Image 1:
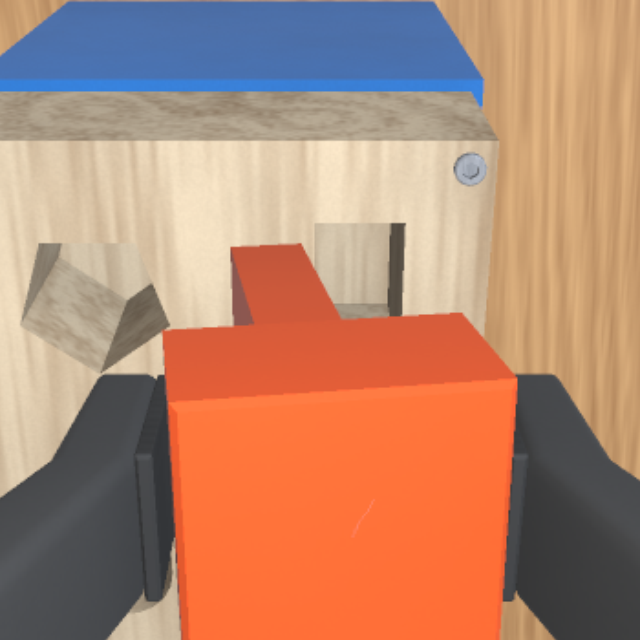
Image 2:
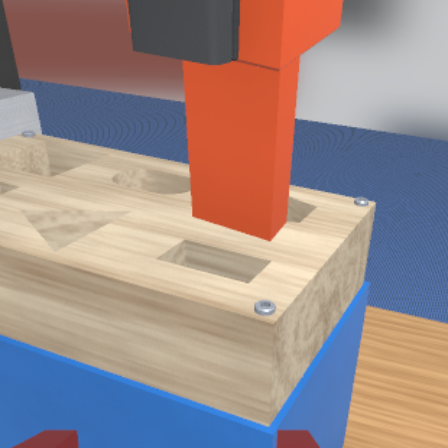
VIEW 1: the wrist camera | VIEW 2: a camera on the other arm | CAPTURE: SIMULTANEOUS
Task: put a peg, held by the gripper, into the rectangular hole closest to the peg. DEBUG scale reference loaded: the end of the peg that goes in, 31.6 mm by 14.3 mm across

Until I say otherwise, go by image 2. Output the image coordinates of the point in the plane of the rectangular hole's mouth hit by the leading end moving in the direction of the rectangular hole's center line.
(239, 240)
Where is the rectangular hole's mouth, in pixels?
(214, 260)
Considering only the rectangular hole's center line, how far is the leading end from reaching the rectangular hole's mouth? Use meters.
0.008 m
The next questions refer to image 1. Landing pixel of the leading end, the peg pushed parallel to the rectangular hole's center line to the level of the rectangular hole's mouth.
(268, 303)
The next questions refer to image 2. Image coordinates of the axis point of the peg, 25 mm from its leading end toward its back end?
(240, 155)
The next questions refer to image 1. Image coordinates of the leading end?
(267, 319)
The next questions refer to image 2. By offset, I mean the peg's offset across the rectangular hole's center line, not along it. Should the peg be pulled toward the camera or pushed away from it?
pulled
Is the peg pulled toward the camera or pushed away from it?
pushed
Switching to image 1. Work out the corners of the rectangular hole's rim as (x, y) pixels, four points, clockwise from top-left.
(314, 223), (405, 223), (399, 378), (314, 378)
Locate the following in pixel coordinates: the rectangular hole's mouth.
(358, 303)
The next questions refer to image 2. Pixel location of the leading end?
(239, 219)
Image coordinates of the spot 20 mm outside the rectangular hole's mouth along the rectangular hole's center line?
(213, 205)
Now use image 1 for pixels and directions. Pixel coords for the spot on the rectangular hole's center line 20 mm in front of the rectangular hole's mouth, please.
(362, 344)
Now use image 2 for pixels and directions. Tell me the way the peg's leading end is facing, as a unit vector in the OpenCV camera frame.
[-0.08, 0.70, 0.71]
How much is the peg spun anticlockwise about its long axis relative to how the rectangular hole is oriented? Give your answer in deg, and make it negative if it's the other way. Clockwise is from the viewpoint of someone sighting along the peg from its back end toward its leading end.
0
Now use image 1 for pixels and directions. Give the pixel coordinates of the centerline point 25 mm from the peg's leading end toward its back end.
(283, 364)
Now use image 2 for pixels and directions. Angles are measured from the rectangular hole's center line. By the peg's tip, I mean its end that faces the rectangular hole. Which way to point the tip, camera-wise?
Toward the camera.
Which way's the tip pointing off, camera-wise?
Away from the camera.
